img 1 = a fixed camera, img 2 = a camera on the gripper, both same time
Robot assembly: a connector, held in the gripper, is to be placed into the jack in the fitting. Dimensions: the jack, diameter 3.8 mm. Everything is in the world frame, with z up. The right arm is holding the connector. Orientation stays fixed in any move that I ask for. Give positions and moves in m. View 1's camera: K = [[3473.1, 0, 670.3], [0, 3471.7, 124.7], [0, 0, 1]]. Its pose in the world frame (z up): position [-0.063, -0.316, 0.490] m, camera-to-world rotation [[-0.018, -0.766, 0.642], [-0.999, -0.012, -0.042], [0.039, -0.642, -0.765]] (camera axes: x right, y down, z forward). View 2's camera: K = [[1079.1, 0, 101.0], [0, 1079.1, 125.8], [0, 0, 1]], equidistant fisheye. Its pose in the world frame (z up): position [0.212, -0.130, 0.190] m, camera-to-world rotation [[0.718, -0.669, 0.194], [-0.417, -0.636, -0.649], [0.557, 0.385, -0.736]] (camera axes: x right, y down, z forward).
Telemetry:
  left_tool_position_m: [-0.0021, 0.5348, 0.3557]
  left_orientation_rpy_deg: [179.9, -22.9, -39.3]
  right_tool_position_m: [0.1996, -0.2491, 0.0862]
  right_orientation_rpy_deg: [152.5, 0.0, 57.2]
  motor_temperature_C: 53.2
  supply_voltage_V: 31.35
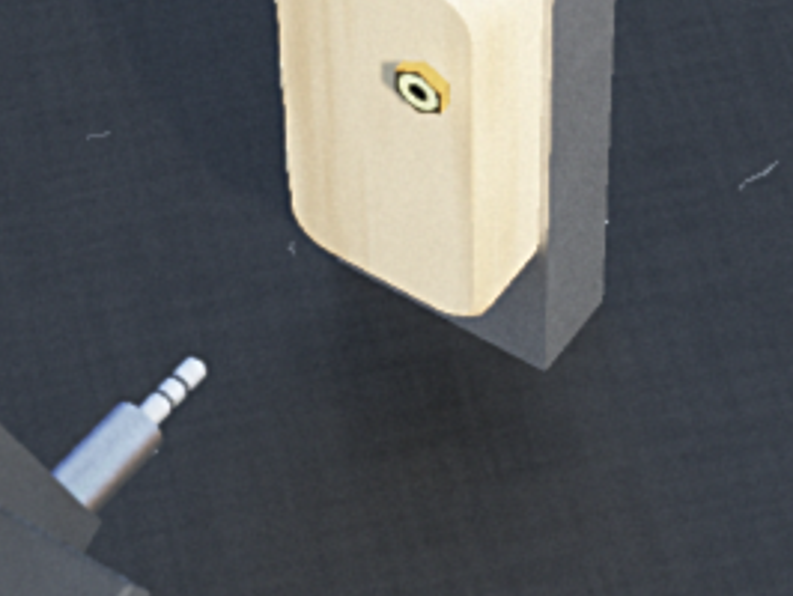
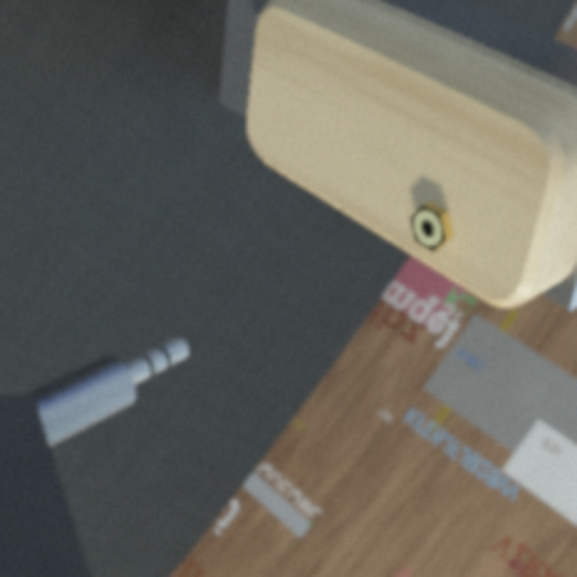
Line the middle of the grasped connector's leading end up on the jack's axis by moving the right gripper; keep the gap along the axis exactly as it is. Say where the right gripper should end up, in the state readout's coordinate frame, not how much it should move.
[0.2012, -0.2465, 0.0860]
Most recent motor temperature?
53.2 C
